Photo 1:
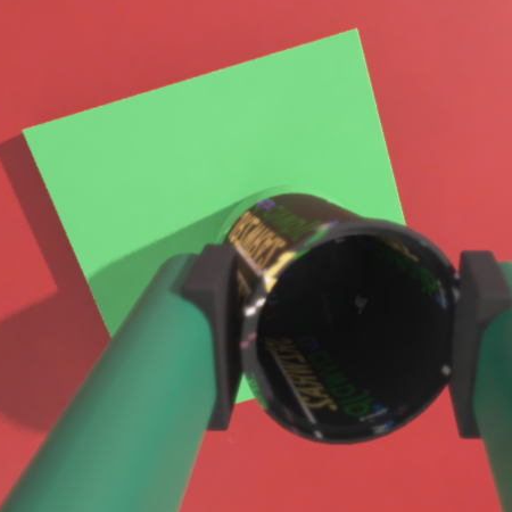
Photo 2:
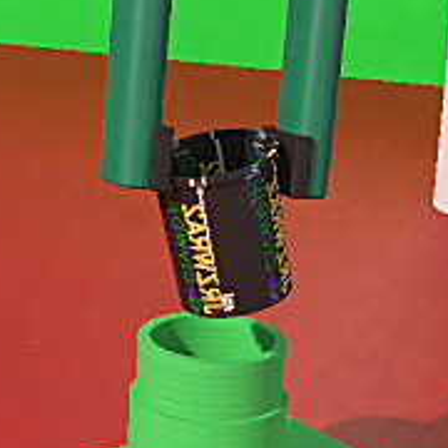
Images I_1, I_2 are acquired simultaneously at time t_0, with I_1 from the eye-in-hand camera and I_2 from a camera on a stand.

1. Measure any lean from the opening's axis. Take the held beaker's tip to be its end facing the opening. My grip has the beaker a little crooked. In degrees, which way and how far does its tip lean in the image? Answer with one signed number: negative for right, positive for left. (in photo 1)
13°
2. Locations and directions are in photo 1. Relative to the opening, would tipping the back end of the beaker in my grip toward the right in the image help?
No
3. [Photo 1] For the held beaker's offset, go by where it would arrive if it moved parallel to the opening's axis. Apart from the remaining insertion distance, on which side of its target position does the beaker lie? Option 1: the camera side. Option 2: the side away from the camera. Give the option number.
1
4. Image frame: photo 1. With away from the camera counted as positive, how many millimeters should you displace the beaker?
16.7 mm
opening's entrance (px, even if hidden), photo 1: (293, 312)
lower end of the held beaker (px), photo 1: (293, 269)
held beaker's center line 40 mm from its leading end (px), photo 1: (353, 331)
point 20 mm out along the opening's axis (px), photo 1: (294, 341)
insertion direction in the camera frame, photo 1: [-0.07, -0.33, 0.94]
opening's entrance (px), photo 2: (212, 337)
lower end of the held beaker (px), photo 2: (236, 293)
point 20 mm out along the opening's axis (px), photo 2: (215, 274)
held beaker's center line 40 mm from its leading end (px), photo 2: (213, 164)
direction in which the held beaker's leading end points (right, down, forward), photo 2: [0.15, 0.83, 0.54]
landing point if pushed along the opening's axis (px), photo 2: (232, 356)
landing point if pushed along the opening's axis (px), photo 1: (292, 248)
